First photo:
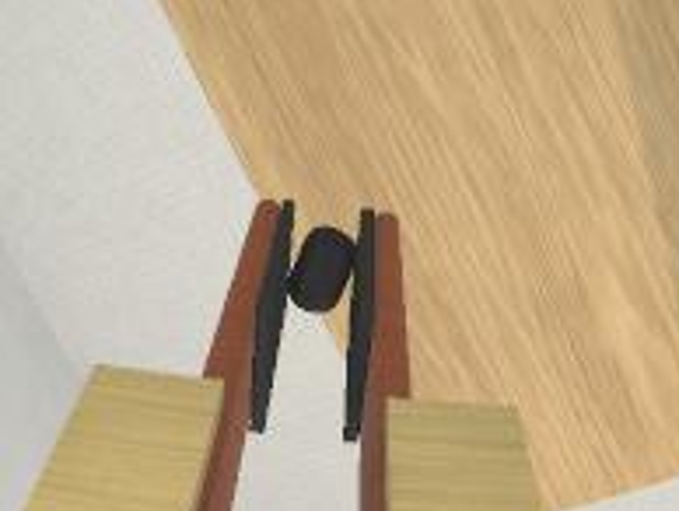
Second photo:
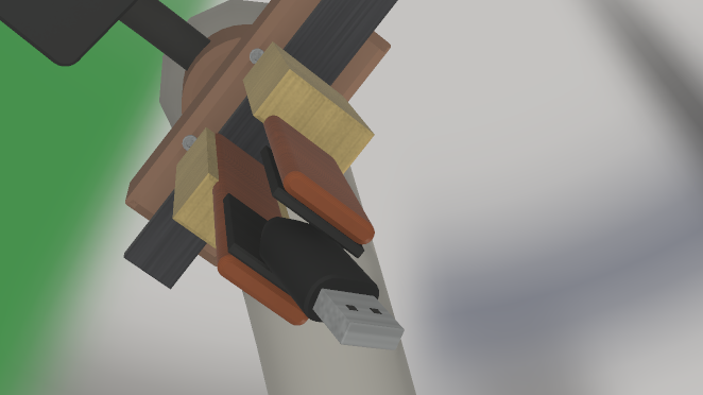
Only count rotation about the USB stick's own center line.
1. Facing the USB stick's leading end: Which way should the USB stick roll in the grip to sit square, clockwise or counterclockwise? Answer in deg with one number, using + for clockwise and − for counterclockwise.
18

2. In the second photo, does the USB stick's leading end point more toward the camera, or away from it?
toward
